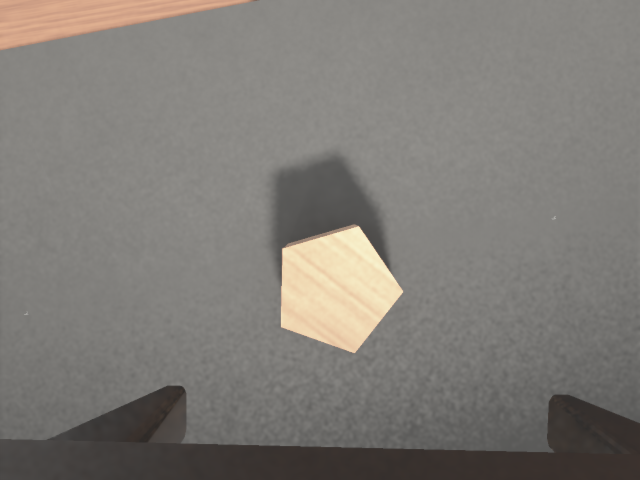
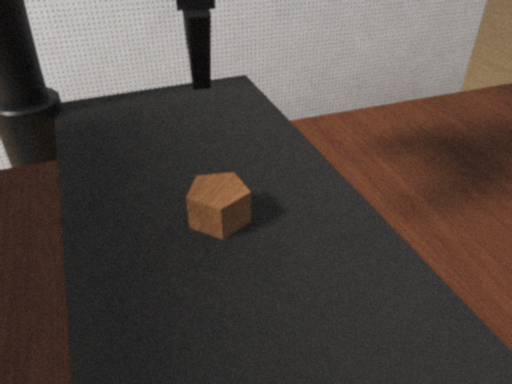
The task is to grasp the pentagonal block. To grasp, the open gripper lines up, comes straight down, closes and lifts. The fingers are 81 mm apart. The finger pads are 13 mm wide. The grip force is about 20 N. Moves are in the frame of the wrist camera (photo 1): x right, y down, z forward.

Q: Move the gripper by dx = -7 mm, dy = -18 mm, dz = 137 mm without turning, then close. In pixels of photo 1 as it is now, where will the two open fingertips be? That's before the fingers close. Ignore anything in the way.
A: (244, 281) and (408, 284)

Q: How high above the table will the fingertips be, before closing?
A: 17 mm

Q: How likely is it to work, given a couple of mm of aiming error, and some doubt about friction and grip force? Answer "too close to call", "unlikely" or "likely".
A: likely

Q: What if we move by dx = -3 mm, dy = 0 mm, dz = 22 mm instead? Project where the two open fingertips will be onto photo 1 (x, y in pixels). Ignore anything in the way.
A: (197, 383) and (499, 390)

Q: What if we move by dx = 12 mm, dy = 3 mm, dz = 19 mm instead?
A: (251, 398) and (560, 405)

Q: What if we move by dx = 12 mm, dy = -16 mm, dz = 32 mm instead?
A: (256, 318) and (537, 324)
